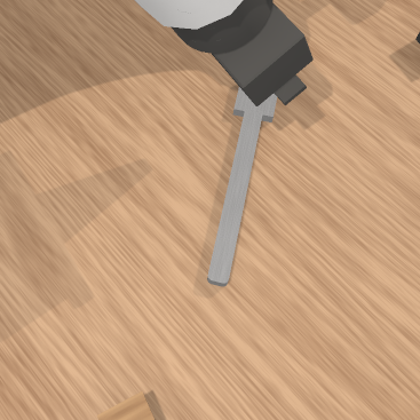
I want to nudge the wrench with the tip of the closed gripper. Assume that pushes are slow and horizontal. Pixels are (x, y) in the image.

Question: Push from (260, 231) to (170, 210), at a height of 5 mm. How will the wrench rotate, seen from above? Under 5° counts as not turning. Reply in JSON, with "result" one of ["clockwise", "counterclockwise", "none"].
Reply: {"result": "clockwise"}
